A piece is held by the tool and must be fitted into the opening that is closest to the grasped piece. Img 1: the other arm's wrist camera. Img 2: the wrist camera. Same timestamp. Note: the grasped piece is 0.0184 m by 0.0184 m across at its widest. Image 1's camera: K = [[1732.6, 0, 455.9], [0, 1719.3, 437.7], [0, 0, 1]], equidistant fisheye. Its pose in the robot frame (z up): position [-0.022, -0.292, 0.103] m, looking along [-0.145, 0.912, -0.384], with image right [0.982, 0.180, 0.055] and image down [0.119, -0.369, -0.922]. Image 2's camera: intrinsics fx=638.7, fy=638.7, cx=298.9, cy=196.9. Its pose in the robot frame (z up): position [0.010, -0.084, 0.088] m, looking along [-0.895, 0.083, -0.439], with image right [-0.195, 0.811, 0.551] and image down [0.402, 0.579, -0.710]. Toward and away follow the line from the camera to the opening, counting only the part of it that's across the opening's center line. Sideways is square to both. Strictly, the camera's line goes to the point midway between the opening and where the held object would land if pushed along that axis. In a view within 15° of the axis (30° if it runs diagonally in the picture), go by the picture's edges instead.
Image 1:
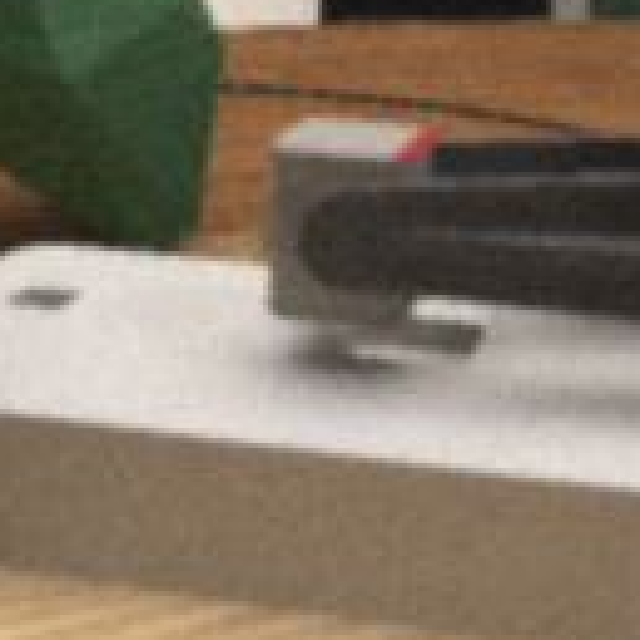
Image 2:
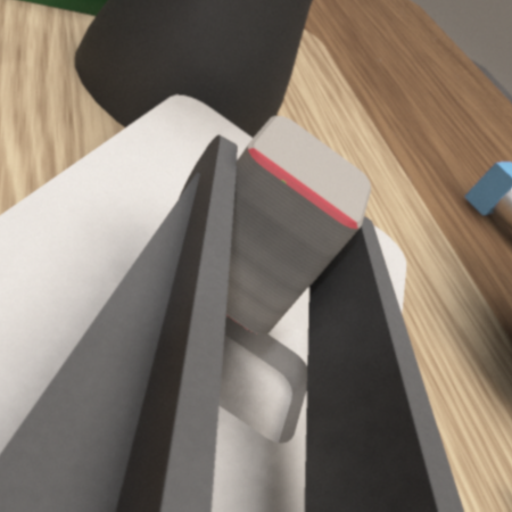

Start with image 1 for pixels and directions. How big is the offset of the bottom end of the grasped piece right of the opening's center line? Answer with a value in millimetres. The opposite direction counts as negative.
-9

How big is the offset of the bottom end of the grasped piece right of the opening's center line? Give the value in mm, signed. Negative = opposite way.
-9

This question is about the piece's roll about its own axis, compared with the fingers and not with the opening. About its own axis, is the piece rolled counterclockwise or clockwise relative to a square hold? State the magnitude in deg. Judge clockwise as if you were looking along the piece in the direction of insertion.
clockwise, 15°

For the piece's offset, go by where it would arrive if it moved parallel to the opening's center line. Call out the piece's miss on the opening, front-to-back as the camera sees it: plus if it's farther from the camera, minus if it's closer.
-9 mm

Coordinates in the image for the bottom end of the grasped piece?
[346, 305]

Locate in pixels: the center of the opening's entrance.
[410, 337]

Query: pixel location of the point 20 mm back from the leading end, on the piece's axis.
[351, 161]

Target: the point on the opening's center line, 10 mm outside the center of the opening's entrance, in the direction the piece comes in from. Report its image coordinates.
[414, 270]

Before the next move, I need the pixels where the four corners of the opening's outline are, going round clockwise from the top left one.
[359, 309], [490, 323], [466, 368], [326, 352]

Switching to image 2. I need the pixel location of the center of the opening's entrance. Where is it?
[251, 370]

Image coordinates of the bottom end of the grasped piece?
[231, 276]

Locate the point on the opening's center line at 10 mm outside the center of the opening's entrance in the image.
[286, 329]

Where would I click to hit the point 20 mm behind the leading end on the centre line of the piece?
[302, 183]

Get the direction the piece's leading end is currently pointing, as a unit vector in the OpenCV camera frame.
[-0.55, 0.71, 0.44]

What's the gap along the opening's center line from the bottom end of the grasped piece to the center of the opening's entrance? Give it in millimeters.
7 mm

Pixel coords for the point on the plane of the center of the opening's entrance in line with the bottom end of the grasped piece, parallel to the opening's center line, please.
[208, 305]

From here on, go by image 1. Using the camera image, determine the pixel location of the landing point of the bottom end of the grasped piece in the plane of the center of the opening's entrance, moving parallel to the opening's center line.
[344, 356]

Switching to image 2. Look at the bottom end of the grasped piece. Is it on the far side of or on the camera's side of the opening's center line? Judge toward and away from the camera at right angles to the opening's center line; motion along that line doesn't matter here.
far side

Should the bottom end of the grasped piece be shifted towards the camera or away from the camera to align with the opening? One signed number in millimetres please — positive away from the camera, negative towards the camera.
-5
